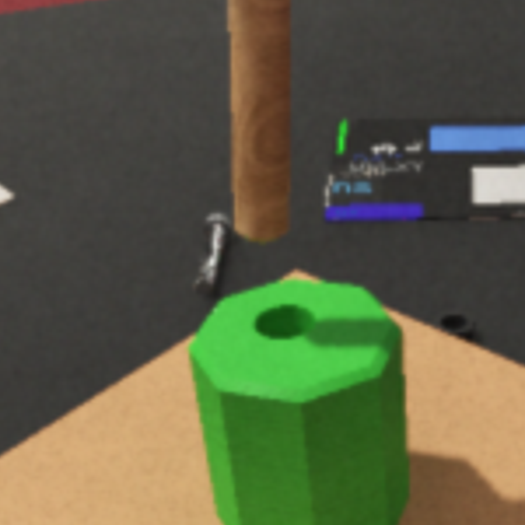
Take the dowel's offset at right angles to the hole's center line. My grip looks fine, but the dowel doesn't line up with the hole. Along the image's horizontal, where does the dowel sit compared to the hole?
To the left of it.
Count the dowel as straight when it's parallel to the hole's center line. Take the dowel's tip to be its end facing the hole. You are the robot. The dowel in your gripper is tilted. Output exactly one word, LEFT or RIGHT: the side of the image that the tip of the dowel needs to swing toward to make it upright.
RIGHT
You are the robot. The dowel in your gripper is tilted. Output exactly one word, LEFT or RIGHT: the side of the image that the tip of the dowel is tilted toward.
LEFT
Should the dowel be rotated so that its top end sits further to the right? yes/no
no
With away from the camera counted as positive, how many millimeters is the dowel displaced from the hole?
-2 mm
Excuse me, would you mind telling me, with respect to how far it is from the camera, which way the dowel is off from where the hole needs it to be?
Too near the camera
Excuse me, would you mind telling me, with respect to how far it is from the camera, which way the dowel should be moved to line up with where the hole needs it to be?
Farther from the camera
